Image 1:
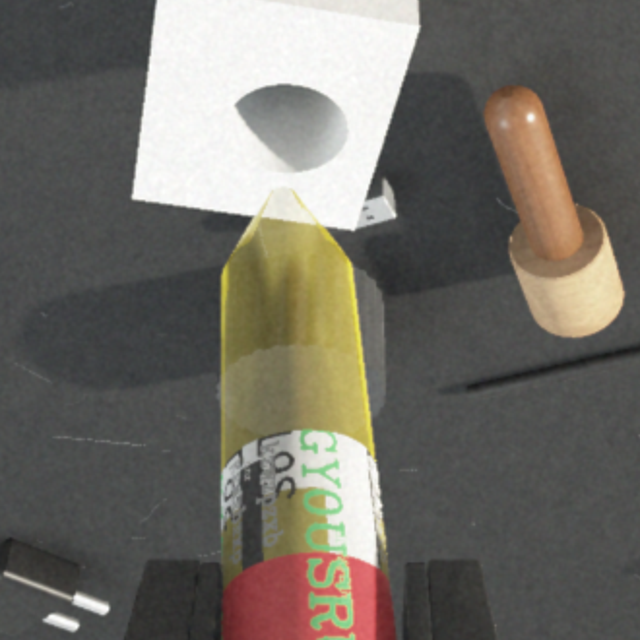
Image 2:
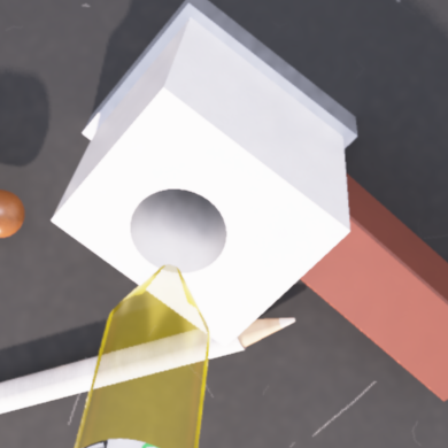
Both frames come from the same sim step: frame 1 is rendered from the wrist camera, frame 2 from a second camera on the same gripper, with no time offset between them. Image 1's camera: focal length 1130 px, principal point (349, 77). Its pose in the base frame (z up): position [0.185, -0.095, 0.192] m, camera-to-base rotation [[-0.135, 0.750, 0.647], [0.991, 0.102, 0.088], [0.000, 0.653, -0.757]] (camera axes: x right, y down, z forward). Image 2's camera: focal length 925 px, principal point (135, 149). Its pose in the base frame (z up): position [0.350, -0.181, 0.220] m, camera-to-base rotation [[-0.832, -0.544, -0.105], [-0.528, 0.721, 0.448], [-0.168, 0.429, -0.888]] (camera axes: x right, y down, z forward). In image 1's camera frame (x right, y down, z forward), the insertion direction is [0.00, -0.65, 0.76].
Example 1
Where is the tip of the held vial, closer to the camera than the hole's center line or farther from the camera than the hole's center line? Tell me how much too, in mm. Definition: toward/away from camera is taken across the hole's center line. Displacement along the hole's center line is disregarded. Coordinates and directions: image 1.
0.4 mm closer
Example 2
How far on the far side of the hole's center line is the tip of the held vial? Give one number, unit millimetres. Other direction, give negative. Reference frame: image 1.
-0.4
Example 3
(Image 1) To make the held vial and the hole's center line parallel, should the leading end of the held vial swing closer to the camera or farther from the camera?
Closer
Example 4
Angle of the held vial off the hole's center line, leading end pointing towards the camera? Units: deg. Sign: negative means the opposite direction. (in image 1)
-4
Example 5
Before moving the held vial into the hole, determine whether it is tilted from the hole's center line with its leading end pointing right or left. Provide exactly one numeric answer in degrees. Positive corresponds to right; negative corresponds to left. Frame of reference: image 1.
-5
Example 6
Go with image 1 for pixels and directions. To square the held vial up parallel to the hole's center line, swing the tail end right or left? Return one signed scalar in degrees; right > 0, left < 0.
-5
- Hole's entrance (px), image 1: (287, 130)
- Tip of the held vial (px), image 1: (282, 197)
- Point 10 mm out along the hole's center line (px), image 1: (284, 173)
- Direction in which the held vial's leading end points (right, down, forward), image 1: [-0.09, -0.61, 0.79]
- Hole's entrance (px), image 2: (178, 231)
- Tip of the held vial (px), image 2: (169, 273)
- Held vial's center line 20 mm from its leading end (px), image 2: (155, 347)
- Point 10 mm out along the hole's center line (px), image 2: (171, 257)
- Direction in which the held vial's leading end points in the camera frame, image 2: [0.15, -0.52, 0.84]
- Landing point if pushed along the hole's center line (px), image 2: (179, 232)
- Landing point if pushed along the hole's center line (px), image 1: (286, 128)
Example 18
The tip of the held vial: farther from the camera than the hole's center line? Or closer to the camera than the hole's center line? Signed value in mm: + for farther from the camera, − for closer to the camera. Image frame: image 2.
0.1
